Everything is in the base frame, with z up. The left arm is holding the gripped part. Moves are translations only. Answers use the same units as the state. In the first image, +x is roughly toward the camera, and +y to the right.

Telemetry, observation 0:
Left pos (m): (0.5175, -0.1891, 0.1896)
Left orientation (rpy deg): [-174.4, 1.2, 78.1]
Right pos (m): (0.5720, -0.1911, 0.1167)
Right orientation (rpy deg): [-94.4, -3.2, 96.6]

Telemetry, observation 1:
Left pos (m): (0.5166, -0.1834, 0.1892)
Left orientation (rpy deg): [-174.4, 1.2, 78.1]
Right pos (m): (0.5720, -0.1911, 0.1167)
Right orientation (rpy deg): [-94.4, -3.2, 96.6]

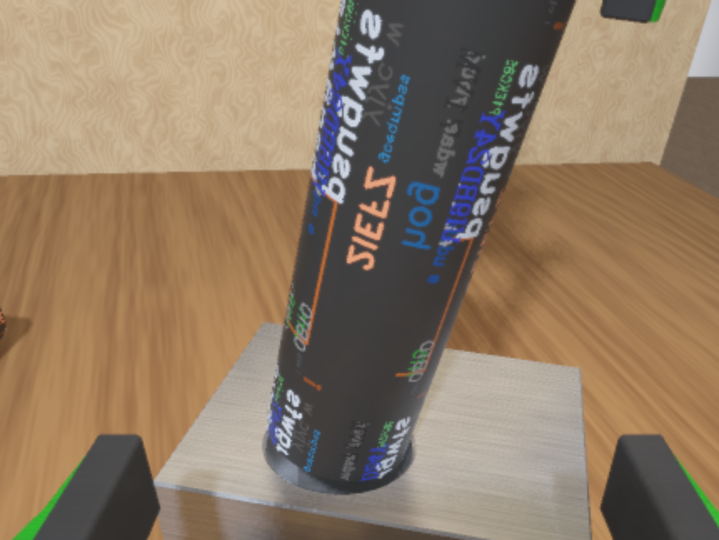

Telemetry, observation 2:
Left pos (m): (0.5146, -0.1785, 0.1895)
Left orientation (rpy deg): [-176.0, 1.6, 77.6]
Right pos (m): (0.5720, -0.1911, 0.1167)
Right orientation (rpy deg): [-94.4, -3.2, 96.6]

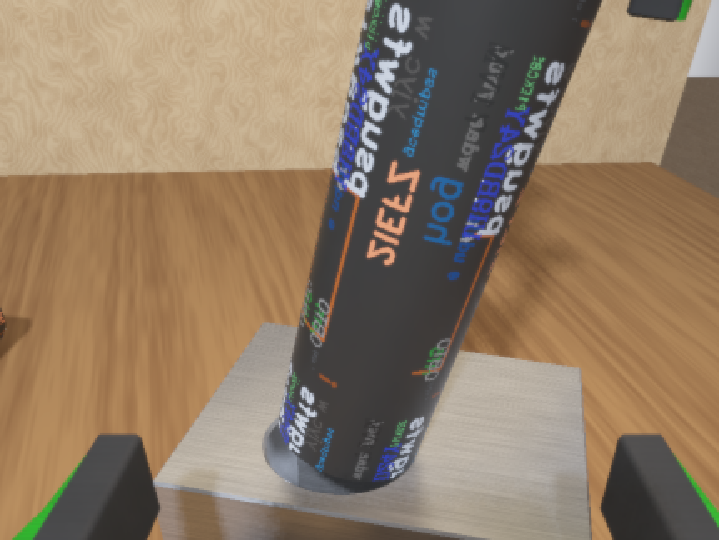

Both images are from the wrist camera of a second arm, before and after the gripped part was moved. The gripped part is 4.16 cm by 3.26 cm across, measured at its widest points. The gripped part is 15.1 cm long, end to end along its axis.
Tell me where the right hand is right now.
(0.5720, -0.1911, 0.1167)
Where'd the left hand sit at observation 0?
(0.5175, -0.1891, 0.1896)
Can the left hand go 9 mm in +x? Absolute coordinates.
(0.5236, -0.1785, 0.1895)
